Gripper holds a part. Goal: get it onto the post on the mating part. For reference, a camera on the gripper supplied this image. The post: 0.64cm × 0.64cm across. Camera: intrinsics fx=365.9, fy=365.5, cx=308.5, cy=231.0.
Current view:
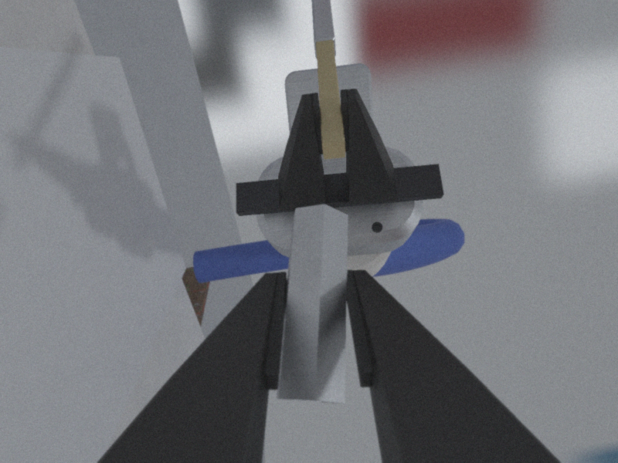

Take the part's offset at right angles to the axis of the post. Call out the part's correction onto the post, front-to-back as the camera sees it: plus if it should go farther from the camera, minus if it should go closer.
+1.7 mm
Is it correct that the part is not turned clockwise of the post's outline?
No
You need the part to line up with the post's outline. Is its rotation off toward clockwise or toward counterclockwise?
It's off toward clockwise.
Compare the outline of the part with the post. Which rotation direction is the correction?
Counterclockwise
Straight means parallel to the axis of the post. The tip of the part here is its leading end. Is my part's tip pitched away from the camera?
No.
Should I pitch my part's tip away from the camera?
Yes.
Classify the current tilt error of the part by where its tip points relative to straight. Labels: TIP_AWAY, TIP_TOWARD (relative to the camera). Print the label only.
TIP_TOWARD
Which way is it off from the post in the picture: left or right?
Left
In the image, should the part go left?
No
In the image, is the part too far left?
Yes
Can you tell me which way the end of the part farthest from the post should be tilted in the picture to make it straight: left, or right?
Right
